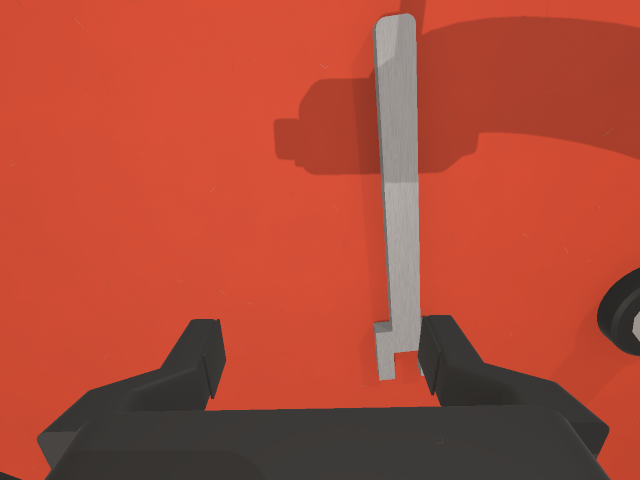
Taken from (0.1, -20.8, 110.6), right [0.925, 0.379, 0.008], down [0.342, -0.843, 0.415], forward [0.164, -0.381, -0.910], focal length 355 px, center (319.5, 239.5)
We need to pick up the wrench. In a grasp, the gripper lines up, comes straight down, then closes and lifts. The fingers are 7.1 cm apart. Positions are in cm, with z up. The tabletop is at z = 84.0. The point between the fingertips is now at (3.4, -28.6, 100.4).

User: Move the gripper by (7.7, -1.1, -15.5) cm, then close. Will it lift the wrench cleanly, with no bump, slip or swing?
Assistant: Yes

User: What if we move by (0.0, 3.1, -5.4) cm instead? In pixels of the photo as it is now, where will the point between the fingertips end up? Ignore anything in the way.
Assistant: (345, 211)

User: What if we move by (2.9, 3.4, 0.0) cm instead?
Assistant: (438, 288)

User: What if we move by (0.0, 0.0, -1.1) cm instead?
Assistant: (321, 318)

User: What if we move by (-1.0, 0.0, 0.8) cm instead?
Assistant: (294, 344)
